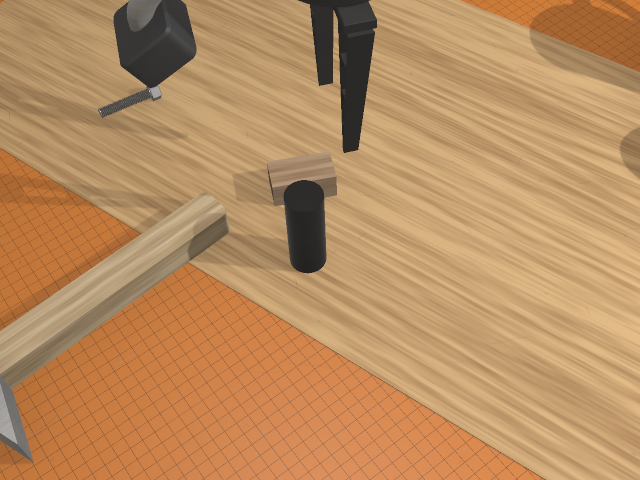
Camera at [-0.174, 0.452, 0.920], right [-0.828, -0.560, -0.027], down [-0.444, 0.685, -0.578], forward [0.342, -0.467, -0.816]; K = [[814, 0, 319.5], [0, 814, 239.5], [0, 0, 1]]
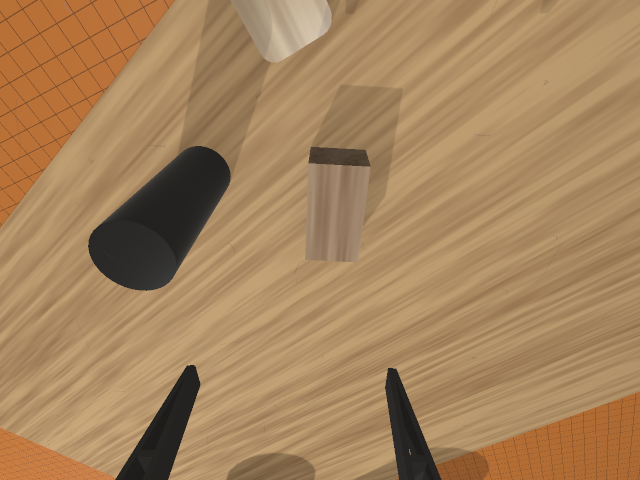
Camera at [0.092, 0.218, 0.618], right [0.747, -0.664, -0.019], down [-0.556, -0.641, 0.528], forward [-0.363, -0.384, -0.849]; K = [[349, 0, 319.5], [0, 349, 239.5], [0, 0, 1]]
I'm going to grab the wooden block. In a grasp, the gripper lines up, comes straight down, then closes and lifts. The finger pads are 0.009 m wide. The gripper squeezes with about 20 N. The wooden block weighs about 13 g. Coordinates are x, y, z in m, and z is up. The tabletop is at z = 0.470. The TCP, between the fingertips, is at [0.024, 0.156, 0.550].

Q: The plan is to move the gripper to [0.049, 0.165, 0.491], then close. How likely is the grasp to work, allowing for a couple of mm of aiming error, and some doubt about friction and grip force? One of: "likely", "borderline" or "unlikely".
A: borderline
